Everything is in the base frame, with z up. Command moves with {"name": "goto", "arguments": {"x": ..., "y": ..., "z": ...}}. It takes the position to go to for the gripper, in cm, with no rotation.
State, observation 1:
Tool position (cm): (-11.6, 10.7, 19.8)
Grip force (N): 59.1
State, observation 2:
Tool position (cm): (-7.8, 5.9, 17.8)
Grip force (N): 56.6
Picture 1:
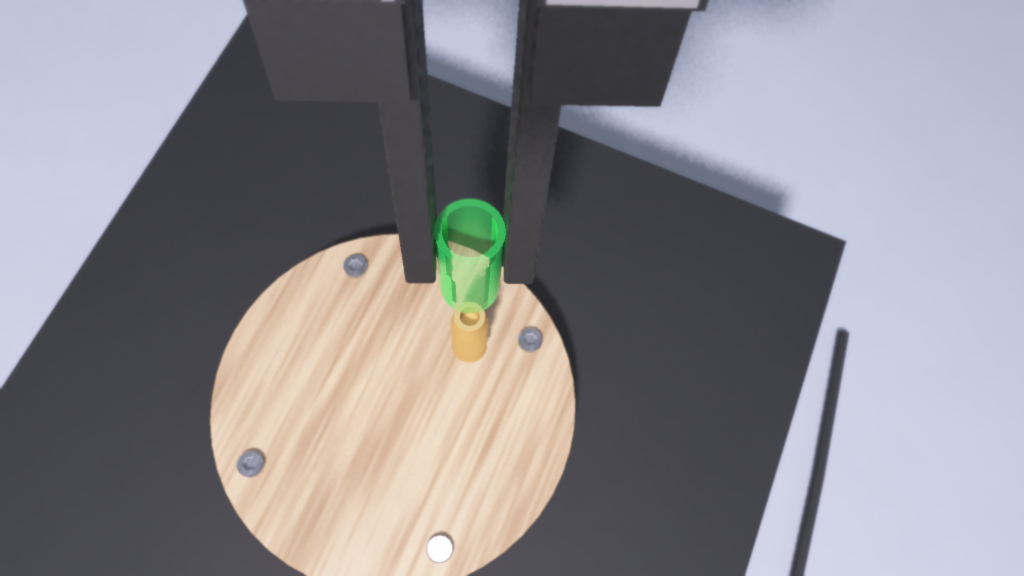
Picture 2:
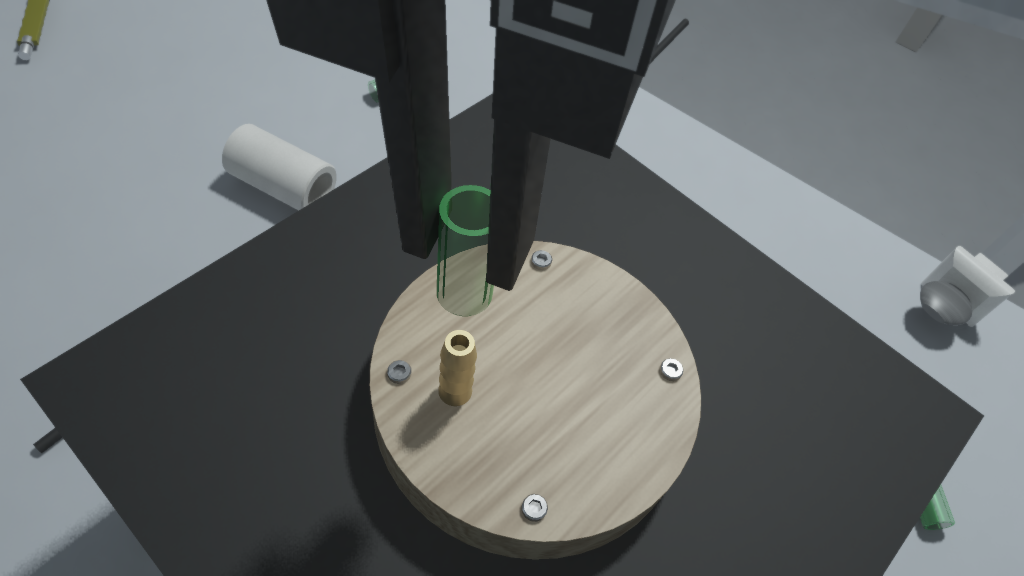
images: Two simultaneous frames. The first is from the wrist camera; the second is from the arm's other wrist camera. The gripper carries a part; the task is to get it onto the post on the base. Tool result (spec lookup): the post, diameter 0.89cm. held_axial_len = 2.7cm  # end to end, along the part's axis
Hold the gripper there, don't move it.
{"name": "goto", "arguments": {"x": -7.8, "y": 5.9, "z": 17.8}}
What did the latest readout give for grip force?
56.6 N
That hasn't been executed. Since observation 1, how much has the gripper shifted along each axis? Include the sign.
(3.8, -4.8, -2.0)
